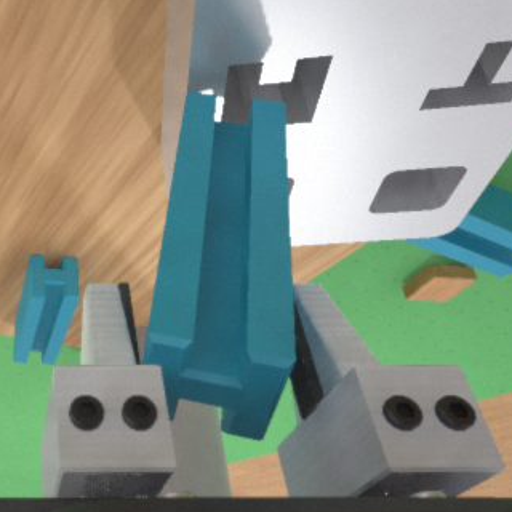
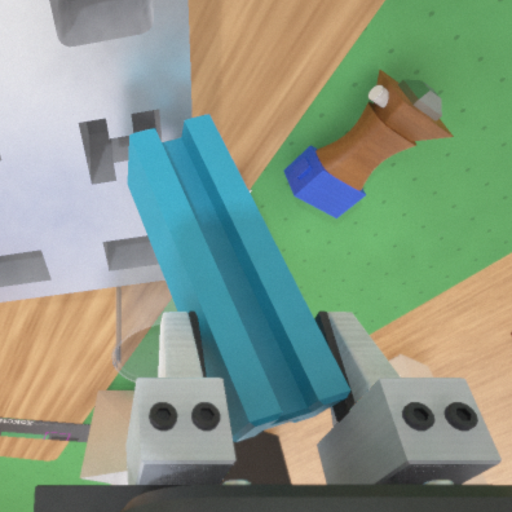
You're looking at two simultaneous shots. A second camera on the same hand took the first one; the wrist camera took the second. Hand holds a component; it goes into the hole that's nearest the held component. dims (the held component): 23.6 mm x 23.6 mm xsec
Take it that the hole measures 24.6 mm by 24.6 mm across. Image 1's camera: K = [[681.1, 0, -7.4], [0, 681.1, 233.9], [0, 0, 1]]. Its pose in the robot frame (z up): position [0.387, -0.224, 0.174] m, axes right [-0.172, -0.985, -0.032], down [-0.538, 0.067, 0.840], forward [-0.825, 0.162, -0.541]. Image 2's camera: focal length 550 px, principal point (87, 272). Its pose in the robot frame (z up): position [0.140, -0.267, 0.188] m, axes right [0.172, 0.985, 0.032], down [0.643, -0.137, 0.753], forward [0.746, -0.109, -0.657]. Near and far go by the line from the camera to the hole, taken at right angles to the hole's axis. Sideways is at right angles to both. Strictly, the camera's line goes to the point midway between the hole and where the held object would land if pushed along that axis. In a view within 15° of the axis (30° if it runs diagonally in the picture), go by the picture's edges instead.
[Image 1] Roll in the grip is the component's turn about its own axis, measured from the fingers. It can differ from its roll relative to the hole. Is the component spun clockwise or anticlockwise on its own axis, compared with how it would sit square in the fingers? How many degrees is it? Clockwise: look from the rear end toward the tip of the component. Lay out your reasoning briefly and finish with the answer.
Across its tip, its midline runs from (184, 129) to (269, 139)
Square in the fingers, that would run from (185, 127) to (269, 140)
So it's rolled about 2° anticlockwise
Answer: 2 degrees anticlockwise
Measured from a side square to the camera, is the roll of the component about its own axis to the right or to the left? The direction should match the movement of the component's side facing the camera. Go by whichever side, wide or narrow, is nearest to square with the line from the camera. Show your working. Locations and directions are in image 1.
Across its tip, its midline runs from (184, 129) to (269, 139)
Square to the camera, that would run from (184, 133) to (270, 135)
So it's rolled about 7° to the right
Answer: right
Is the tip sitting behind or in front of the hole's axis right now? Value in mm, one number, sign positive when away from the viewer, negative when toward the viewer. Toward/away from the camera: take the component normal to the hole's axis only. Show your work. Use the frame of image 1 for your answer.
Image 1: tip at (226, 134), hole at (272, 95)
Image 2: tip at (164, 148), hole at (123, 149)
Let g be the gap along the axis, d the offset away from image 1's camera, and s the offset to the right in image 1
s ≈ -12.9 mm
In image 1 it looks 6.3 mm out along the axis: 0.75 g + 0.66 d + 0.03 s = 6.3
In image 2 it looks 1.5 mm out along the axis: 0.6 g - 0.77 d + 0.23 s = 1.5
Solving: g = 8.3 mm, d = 0.7 mm
Answer: 0.7
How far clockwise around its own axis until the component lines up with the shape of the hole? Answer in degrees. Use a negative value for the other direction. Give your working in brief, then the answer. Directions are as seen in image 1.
Across its tip, its midline runs from (184, 129) to (269, 139)
Matched to the hole, that would run from (184, 132) to (270, 136)
So it's rolled about 5° clockwise
Answer: -5
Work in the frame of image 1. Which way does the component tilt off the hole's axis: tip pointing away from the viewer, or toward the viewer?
away
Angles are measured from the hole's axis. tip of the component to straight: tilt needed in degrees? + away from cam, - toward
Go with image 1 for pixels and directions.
-19°
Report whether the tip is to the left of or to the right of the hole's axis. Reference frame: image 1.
left
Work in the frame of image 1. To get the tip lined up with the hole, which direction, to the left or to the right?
right
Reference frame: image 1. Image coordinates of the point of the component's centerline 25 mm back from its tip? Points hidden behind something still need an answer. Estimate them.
(222, 191)
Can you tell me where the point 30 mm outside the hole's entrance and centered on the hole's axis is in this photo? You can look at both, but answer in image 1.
(296, 187)
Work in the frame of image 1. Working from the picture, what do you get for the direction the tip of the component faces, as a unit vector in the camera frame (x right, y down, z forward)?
[0.28, -0.65, 0.71]
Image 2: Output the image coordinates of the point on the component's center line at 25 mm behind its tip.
(195, 216)
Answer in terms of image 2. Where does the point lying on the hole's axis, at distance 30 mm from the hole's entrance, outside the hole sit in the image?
(131, 213)
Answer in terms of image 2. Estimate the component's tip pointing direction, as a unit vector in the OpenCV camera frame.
[-0.28, -0.86, 0.43]
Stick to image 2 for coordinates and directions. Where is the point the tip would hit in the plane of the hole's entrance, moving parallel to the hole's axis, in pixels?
(161, 132)
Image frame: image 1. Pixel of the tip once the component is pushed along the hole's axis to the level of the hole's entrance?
(221, 110)
